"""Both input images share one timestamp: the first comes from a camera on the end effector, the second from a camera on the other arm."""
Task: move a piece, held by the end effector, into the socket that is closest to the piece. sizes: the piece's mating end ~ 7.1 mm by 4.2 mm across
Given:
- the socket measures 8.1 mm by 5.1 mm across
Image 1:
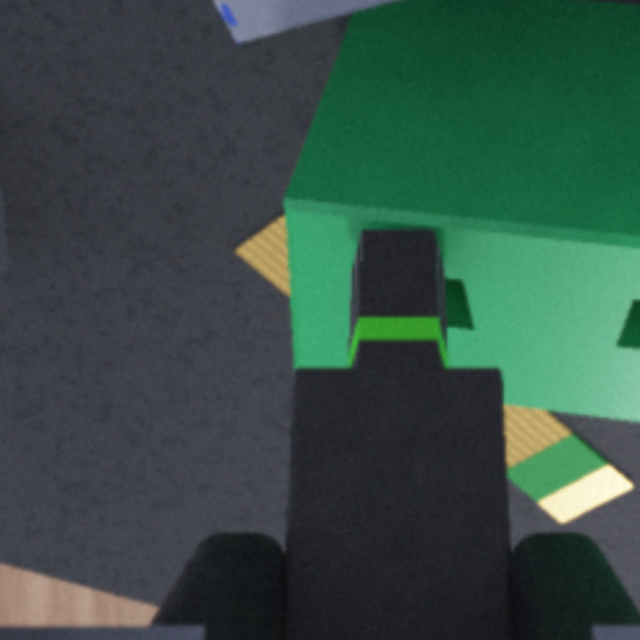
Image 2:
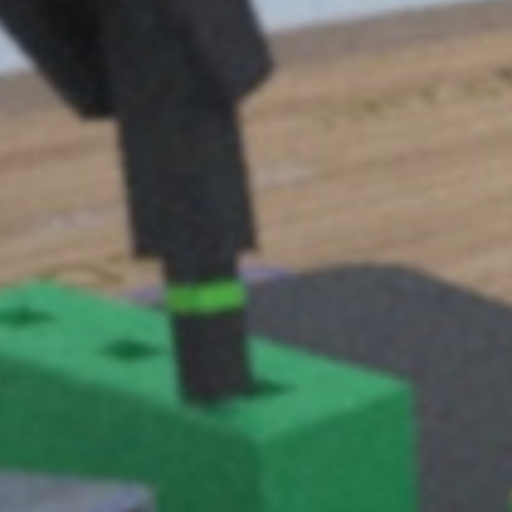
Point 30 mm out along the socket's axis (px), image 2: (227, 79)
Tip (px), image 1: (398, 248)
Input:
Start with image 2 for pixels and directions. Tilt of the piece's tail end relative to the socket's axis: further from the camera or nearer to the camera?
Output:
Further
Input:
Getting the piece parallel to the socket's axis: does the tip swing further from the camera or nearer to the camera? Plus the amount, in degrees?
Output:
Further, 10 degrees
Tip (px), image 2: (215, 398)
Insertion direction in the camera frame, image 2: [0.01, 0.95, 0.31]
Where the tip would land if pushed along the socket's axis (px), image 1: (400, 241)
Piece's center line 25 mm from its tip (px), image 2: (178, 132)
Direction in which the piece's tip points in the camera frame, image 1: [0.00, -0.61, 0.79]
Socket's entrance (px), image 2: (250, 387)
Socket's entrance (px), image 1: (423, 300)
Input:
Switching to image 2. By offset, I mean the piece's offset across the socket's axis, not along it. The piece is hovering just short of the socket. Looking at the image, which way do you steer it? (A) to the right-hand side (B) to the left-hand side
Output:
A
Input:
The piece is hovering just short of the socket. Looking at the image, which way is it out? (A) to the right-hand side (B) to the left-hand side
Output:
B
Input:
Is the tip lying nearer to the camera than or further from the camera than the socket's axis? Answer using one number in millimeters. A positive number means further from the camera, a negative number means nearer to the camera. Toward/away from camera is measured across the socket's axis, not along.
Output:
-4.9
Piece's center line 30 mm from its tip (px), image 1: (398, 608)
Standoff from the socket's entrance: 0.8 mm
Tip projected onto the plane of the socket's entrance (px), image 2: (216, 407)
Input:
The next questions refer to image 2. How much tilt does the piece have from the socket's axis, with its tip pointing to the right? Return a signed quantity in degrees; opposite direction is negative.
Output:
3
